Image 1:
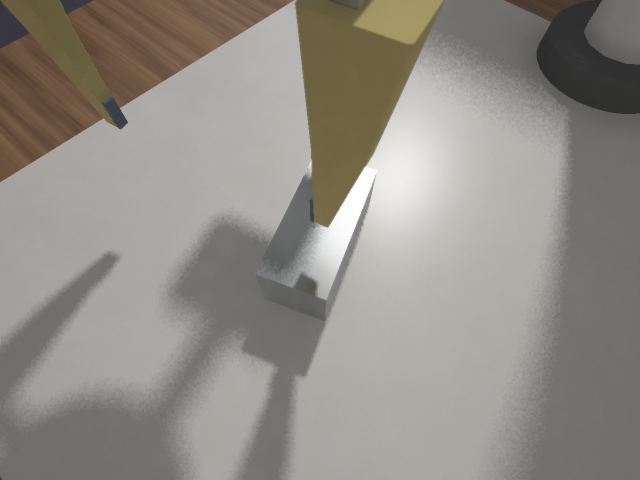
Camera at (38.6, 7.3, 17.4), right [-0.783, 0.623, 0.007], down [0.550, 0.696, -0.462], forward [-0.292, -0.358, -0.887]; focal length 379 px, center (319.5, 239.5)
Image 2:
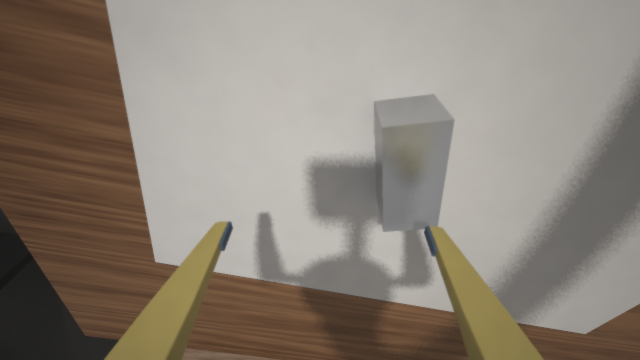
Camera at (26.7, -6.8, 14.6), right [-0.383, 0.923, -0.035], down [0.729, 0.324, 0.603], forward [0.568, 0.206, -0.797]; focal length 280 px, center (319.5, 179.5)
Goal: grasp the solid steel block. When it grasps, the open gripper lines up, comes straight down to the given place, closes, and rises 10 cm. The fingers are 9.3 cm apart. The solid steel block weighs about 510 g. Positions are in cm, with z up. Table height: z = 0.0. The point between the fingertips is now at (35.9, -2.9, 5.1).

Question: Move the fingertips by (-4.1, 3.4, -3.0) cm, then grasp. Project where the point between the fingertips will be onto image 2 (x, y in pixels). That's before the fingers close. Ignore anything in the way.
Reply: (421, 152)

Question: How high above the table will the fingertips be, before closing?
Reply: 2.1 cm

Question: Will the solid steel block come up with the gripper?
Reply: Yes

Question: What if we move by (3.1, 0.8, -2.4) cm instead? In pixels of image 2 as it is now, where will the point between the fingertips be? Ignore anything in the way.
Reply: (320, 233)

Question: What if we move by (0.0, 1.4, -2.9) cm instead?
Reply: (350, 197)

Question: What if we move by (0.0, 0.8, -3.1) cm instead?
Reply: (341, 191)

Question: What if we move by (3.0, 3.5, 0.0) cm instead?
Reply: (362, 277)
